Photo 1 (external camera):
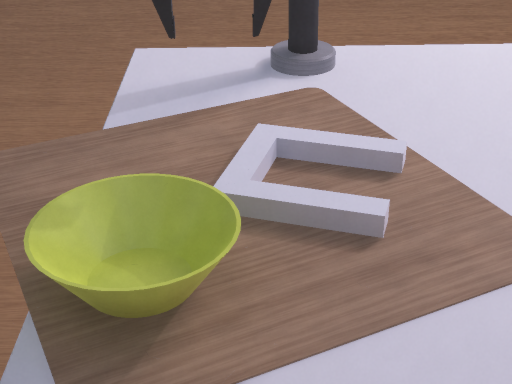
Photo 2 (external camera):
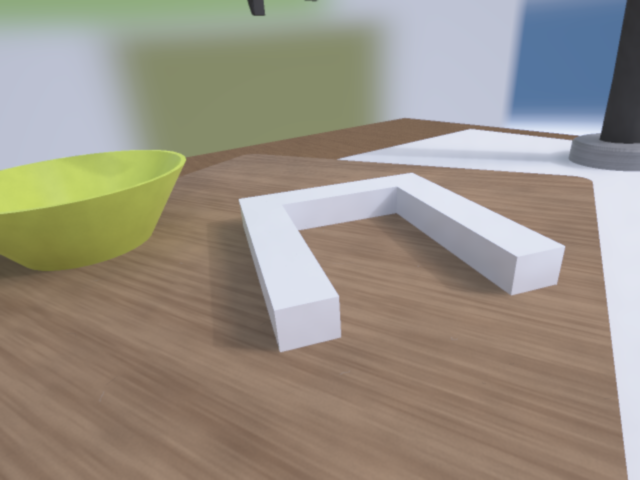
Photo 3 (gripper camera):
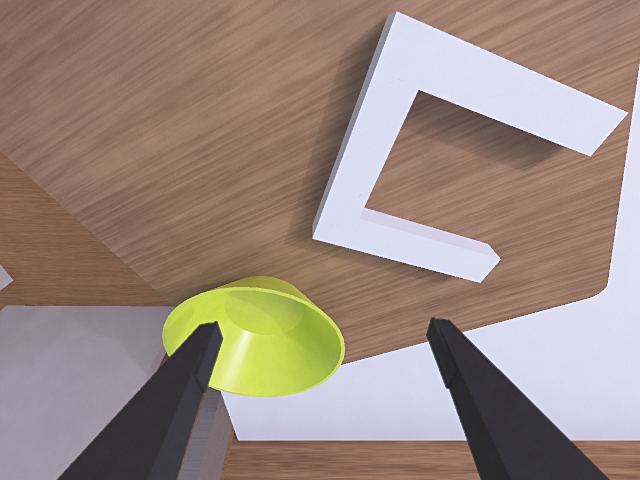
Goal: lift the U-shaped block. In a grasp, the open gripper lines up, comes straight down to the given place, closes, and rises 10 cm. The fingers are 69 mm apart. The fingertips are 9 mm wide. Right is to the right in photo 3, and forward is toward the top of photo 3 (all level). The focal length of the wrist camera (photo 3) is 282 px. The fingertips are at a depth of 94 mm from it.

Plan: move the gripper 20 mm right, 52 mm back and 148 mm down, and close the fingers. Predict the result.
A finger hits the U-shaped block on the way in.

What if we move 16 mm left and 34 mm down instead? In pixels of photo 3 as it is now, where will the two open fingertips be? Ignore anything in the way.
(207, 264) and (366, 261)

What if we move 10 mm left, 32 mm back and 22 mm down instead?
(226, 335) and (376, 332)

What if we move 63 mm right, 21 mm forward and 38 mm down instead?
(393, 217) and (565, 213)
